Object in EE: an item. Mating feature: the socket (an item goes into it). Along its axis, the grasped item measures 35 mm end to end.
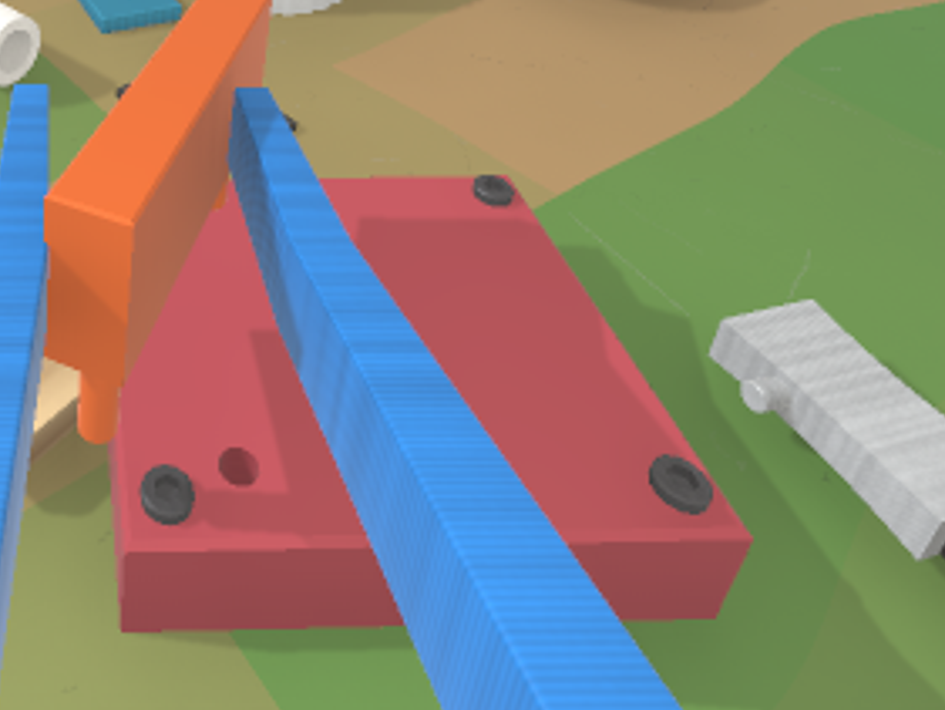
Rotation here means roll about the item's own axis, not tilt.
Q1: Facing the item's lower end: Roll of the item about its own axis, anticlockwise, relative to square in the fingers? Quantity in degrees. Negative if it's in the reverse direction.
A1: 26
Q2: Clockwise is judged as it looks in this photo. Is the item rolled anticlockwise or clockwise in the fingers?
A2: clockwise
